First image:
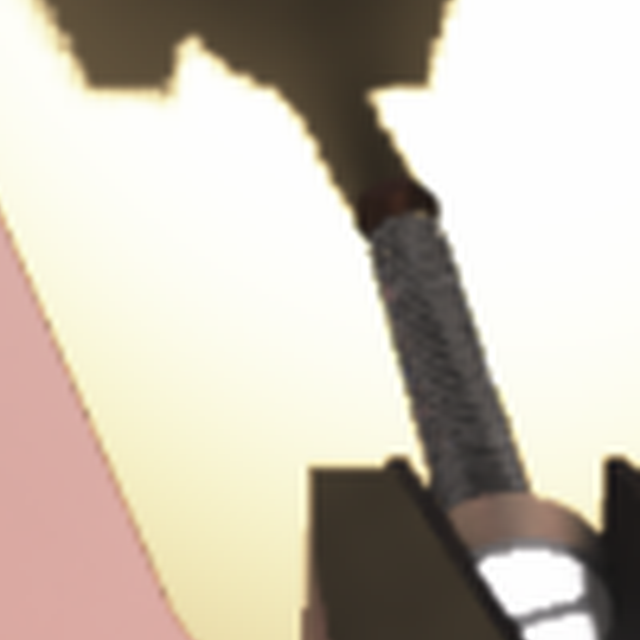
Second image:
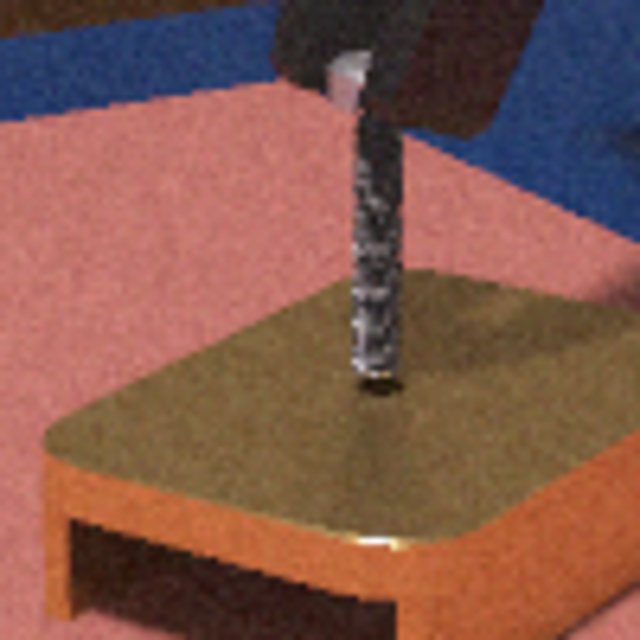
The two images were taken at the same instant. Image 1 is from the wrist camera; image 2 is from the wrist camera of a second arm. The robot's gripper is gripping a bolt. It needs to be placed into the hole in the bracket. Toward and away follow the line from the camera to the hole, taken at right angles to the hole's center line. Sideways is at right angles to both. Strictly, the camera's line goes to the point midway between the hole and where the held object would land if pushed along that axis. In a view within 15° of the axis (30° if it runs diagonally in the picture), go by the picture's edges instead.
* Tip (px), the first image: [408, 247]
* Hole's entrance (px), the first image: [397, 215]
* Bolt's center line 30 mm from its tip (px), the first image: [518, 614]
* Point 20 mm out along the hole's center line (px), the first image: [473, 439]
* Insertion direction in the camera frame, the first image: [0.00, -0.52, 0.86]
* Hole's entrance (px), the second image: [380, 386]
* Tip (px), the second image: [375, 370]
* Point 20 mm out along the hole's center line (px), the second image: [386, 189]
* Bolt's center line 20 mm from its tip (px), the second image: [378, 171]
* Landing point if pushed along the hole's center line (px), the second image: [375, 389]
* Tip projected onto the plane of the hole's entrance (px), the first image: [401, 228]
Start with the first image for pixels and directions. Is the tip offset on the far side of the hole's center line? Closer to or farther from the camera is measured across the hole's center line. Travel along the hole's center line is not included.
Yes
